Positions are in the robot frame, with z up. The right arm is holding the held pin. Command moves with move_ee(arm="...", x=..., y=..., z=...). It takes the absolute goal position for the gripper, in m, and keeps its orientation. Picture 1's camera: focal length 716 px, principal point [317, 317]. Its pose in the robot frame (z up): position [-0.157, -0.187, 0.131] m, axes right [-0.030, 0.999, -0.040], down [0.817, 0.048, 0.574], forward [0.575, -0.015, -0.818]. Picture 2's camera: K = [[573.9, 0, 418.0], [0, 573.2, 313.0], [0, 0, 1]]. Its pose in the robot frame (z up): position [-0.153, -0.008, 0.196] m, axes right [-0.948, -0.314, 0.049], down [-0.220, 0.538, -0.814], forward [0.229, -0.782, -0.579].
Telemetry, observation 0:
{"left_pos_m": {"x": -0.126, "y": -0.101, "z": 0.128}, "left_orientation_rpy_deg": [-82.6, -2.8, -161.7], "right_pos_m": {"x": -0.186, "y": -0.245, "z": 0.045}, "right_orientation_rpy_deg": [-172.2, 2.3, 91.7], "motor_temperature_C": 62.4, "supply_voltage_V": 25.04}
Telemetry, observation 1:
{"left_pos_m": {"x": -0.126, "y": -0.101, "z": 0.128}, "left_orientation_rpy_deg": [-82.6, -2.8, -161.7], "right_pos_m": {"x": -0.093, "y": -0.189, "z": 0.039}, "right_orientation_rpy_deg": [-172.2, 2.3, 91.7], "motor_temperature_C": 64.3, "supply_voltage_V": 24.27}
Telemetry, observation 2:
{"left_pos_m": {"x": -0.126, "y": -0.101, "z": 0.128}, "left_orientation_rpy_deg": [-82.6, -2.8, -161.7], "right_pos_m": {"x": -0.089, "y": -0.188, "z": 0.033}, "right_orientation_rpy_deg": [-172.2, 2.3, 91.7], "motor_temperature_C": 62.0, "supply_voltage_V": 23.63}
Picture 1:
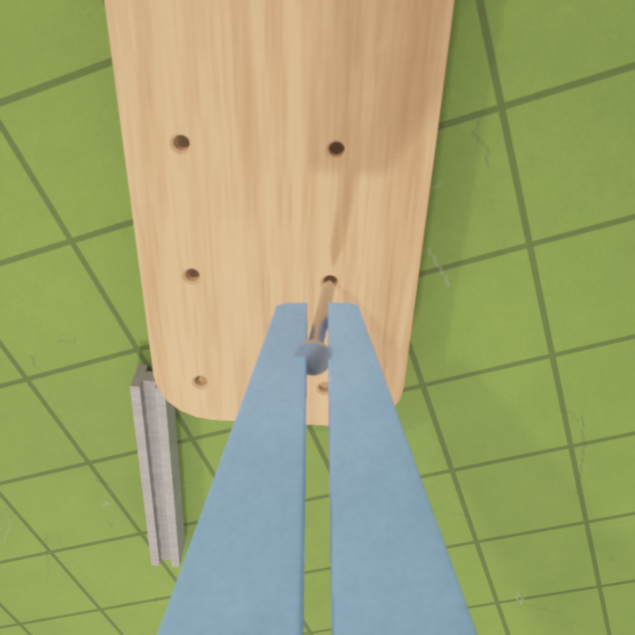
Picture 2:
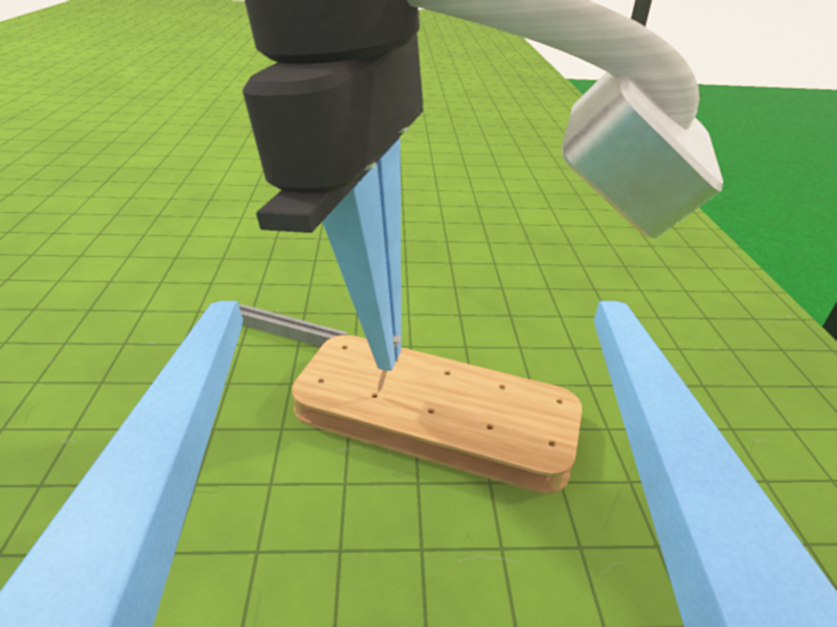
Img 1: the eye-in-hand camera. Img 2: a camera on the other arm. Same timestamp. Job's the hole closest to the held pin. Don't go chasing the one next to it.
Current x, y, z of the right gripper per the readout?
{"x": -0.089, "y": -0.188, "z": 0.033}

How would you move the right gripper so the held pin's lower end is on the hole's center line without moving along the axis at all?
move_ee(arm="right", x=-0.087, y=-0.188, z=0.033)

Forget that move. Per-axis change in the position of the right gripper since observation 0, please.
{"x": 0.097, "y": 0.057, "z": -0.012}
